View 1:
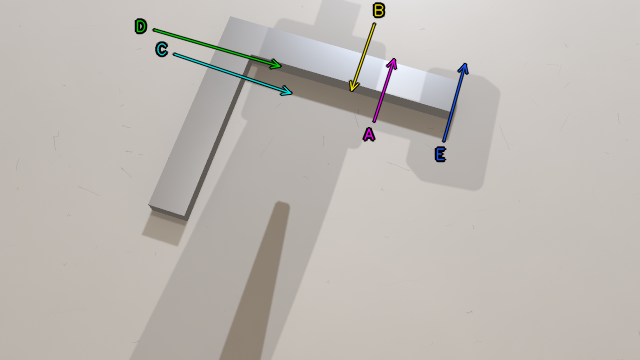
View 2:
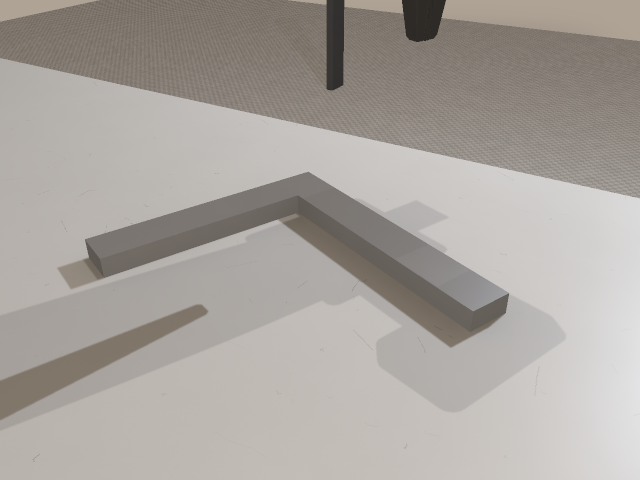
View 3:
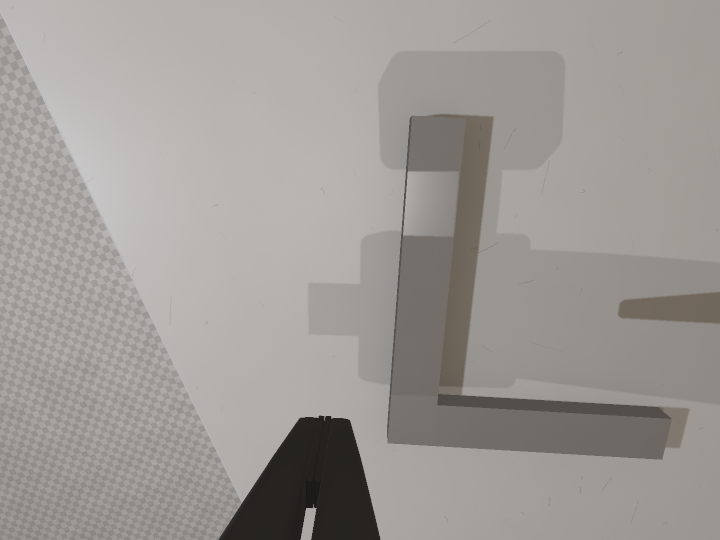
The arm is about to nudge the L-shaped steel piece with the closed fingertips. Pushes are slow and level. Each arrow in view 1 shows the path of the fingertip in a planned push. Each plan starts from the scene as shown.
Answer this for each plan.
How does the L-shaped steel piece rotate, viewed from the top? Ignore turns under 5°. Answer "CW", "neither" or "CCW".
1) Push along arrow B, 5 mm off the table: CW
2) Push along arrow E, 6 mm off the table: CCW
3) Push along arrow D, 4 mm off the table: CW
